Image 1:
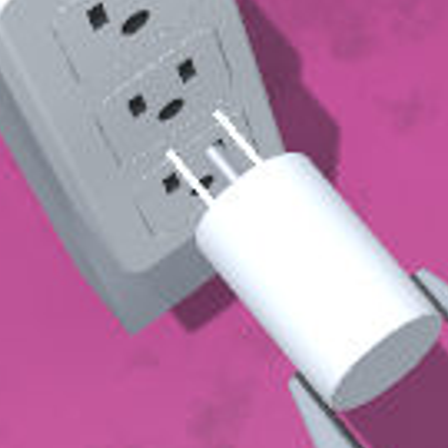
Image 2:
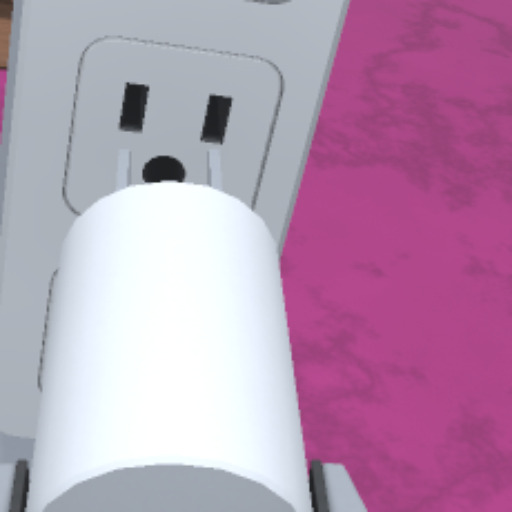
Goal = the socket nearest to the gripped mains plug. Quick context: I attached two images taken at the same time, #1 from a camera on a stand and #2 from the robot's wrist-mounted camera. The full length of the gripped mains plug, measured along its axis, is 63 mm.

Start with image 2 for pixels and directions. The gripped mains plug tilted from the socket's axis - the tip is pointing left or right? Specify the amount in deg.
0 deg

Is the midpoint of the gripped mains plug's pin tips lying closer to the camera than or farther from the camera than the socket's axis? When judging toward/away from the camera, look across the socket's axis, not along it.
farther

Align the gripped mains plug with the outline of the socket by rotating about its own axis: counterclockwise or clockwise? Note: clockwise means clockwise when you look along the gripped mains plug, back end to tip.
clockwise

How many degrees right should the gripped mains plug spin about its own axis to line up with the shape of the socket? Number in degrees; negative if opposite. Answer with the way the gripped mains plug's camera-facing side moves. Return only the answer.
9
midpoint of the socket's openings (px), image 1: (166,98)
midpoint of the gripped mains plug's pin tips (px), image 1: (202,141)
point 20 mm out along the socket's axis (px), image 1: (222,165)
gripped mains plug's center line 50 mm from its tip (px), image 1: (347,314)
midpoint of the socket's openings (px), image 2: (169,142)
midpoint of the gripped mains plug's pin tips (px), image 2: (169,195)
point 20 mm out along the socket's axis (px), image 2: (169,217)
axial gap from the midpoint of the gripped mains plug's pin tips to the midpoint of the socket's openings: 12.2 mm
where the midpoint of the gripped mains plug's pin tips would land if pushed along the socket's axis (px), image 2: (169,151)
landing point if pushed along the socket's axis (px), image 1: (168,101)
